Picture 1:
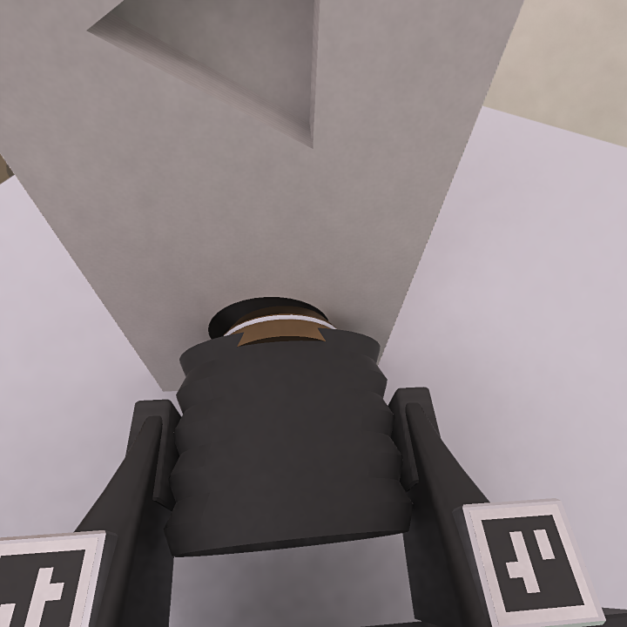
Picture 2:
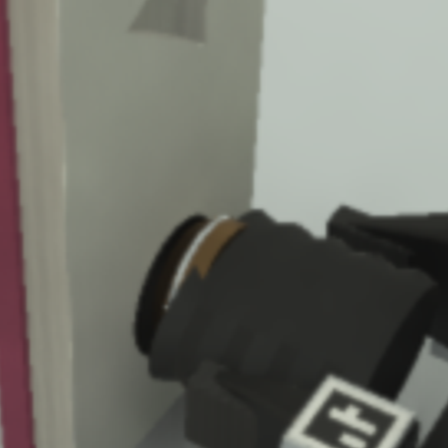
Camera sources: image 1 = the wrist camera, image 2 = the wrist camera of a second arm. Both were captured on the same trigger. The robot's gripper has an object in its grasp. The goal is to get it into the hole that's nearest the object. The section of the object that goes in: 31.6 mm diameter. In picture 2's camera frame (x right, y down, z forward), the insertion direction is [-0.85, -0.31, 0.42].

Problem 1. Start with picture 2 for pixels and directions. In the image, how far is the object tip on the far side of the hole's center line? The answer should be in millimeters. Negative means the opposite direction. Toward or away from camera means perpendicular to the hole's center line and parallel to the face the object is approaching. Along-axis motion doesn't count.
2.1
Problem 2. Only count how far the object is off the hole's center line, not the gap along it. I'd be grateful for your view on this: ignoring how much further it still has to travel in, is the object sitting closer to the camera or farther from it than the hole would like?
farther
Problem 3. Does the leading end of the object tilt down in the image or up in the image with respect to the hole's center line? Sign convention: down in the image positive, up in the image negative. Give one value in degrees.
0
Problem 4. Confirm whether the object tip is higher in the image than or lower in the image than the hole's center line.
Higher
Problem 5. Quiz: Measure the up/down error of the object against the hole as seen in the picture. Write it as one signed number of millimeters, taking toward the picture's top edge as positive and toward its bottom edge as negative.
+1.9 mm
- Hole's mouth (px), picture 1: (270, 332)
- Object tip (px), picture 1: (280, 333)
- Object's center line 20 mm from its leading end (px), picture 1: (285, 405)
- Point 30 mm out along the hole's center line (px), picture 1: (272, 447)
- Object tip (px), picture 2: (184, 279)
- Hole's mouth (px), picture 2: (175, 285)
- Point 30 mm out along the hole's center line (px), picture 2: (301, 340)
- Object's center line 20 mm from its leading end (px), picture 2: (267, 314)
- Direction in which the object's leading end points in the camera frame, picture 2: [-0.86, -0.31, 0.41]
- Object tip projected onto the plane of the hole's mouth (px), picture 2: (182, 278)
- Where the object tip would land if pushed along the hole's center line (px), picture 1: (280, 331)
